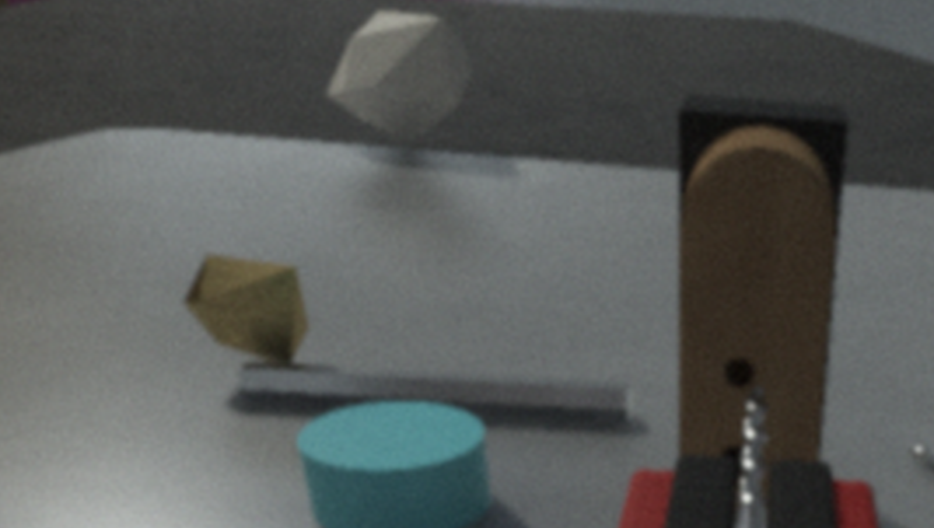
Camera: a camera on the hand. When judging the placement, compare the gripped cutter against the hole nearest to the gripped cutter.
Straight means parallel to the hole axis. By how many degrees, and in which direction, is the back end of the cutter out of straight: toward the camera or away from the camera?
4.3°, away from the camera
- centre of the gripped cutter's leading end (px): (758,396)
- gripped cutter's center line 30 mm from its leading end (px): (752,510)
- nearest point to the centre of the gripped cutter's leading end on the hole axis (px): (737,394)
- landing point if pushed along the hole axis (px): (759,374)
